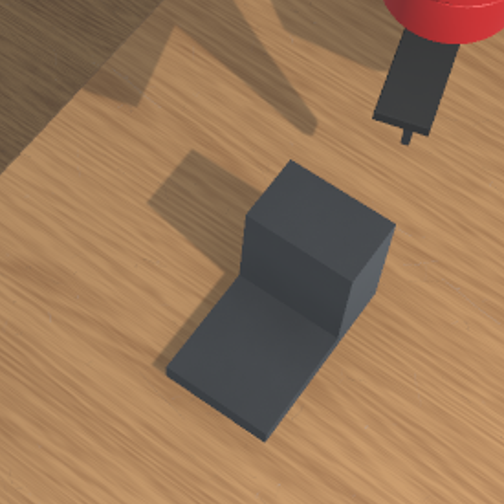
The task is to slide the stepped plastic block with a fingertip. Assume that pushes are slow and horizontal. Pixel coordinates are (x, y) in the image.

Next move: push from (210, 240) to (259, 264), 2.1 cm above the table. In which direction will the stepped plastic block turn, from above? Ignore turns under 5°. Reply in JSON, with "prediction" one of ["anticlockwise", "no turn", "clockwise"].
{"prediction": "no turn"}
